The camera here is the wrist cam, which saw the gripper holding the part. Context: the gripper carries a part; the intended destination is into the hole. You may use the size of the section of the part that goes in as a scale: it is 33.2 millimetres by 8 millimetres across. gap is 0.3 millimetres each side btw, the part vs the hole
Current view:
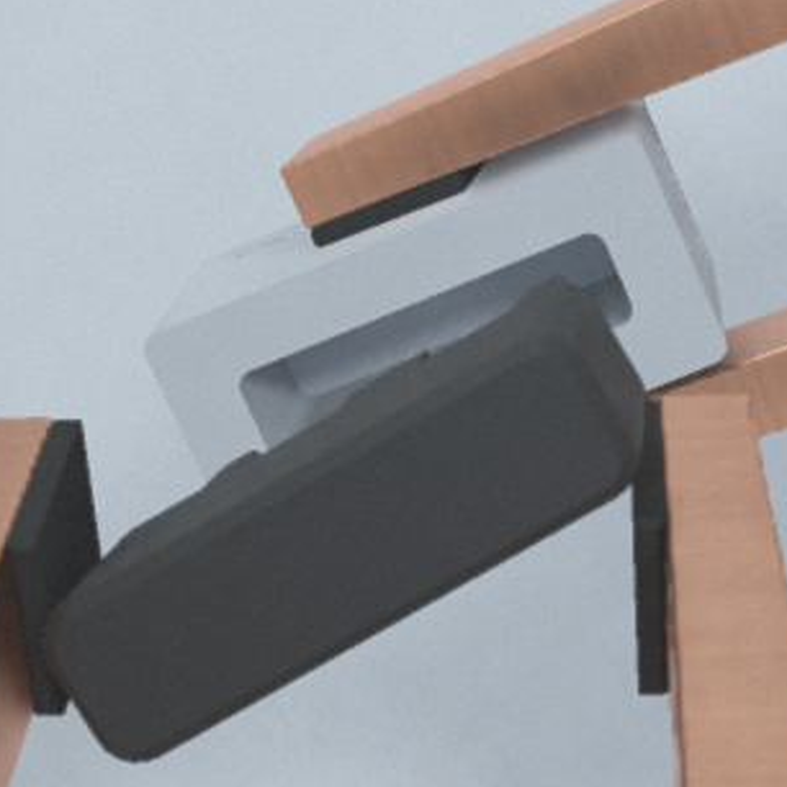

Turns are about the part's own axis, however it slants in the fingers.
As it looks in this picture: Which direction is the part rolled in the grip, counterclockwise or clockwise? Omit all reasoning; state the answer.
Counterclockwise
